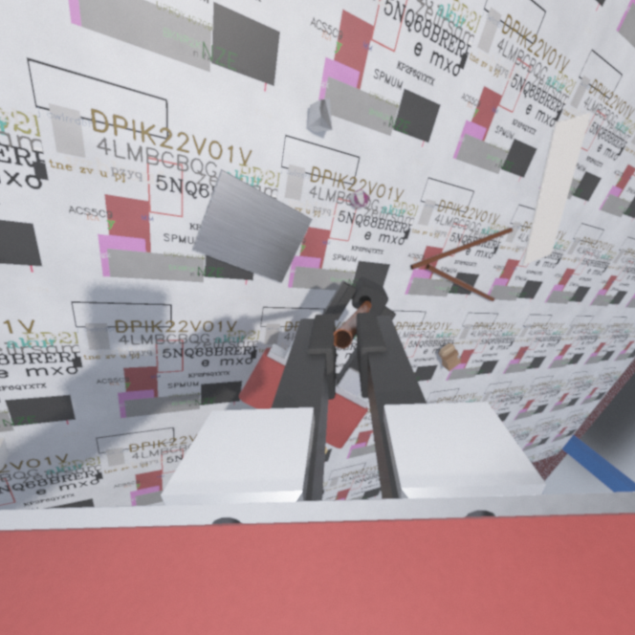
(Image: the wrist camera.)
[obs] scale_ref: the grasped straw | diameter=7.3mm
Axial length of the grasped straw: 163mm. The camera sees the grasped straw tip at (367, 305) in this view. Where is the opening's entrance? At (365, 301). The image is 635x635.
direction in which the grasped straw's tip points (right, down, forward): [0.13, -0.18, 0.98]
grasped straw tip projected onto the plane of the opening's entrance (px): (366, 302)
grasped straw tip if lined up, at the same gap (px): (365, 304)
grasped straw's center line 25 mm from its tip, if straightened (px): (369, 315)
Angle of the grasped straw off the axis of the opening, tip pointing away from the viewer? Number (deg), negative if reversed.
14
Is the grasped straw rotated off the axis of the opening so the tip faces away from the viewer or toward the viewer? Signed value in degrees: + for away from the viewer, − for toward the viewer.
14
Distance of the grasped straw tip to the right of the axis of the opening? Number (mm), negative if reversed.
1.1
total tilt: 15°
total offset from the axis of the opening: 1.4 mm
